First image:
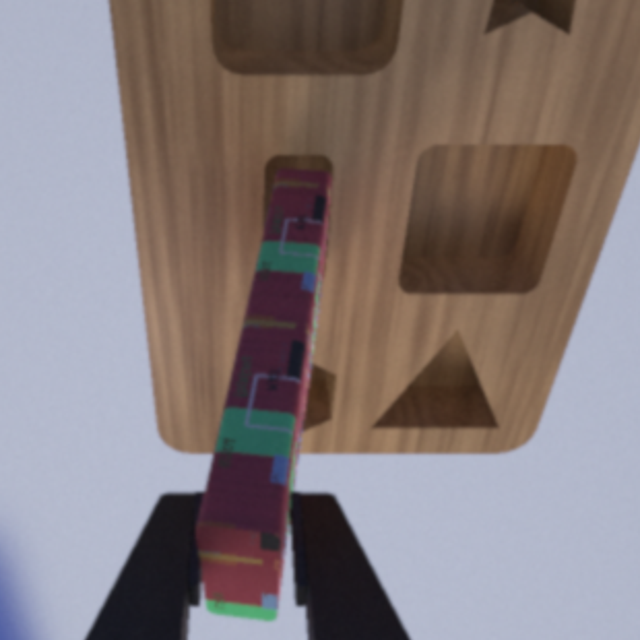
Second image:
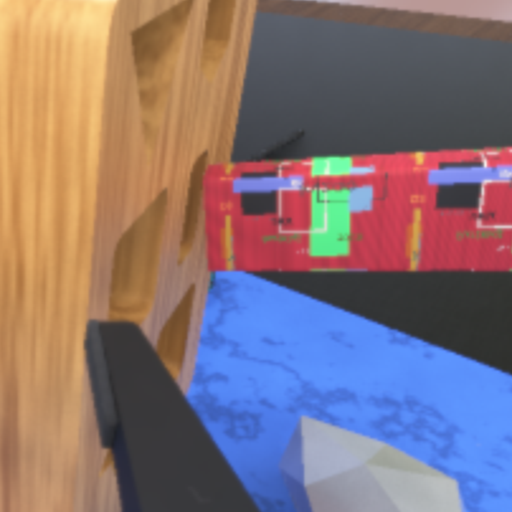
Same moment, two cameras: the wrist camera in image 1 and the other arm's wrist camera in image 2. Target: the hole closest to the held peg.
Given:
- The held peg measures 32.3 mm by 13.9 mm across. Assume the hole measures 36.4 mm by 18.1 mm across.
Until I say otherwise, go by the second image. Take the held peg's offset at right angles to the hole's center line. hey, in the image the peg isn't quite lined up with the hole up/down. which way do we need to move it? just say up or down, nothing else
up

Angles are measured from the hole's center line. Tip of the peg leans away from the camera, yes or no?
No

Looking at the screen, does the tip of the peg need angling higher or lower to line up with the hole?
Higher

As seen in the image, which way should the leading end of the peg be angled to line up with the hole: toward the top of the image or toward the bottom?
top

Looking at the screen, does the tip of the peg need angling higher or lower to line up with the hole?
Higher
